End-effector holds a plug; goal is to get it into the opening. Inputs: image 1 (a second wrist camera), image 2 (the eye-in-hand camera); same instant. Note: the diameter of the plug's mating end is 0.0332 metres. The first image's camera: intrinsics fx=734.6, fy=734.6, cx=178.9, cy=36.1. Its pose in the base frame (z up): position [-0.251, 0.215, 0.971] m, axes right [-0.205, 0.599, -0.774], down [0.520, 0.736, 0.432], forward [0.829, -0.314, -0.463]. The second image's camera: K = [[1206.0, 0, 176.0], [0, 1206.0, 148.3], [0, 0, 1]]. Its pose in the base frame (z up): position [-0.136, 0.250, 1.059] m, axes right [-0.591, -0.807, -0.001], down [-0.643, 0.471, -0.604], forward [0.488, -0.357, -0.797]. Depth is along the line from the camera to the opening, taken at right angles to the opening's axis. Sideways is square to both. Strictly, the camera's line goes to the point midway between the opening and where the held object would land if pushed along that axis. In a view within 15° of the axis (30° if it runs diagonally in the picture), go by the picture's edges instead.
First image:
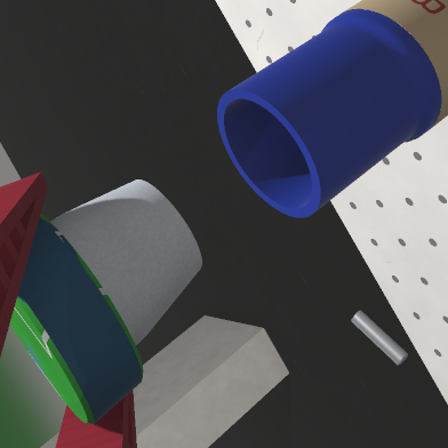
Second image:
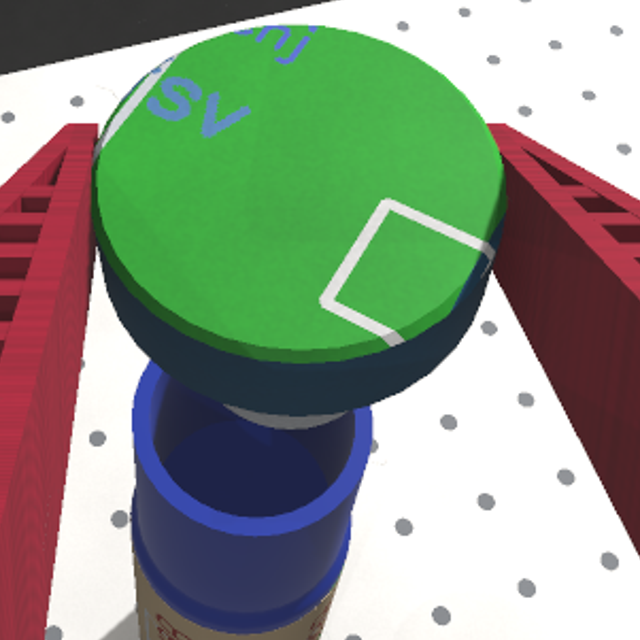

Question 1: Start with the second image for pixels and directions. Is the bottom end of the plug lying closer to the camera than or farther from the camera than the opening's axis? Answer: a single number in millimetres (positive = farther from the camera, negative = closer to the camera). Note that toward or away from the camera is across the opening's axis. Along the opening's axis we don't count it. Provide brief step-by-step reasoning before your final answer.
The second image: leading end at (287, 340), opening at (252, 416)
The first image: leading end at (165, 225), opening at (265, 154)
Let g be the gap along the axis, d the offset away from the second image's camera, and s the offset to the right in the second image
s ≈ 3.8 mm
In the second image it looks 10.8 mm out along the axis: 0.42 g + 0.91 d - 0.02 s = 10.8
In the first image it looks 29.4 mm out along the axis: 0.88 g + 0.38 d - 0.29 s = 29.4
Solving: g = 36.8 mm, d = -5.1 mm
Answer: -5.1

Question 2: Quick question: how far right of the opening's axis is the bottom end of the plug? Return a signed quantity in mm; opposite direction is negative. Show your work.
Leading end at (287, 340), opening at (252, 416)
Gap along the axis ≈ 36.8 mm
Pushed straight in, it lands at (271, 449)
Its miss has a component of 23.2 px right
Scale that way ≈ 6.16 px/mm
Offset = 23.2 / 6.16 = 3.8 mm
Answer: 3.8

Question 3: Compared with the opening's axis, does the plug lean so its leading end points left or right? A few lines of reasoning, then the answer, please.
Leading end at (287, 340)
30 mm back along its center line: (293, 218)
If it were straight, that would be at (306, 218)
The difference has a component of 13.1 px left
At about 8.55 px/mm, that's 13.1 / 8.55 = 1.5 mm
Its tail end leans asin(1.5 / 30) = 3° that way, so its leading end points right
Answer: right
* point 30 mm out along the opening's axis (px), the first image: (180, 214)
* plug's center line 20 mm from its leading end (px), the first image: (99, 277)
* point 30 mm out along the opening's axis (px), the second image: (262, 328)
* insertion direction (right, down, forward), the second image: [0.00, 0.60, 0.80]
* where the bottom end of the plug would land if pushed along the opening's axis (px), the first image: (275, 148)
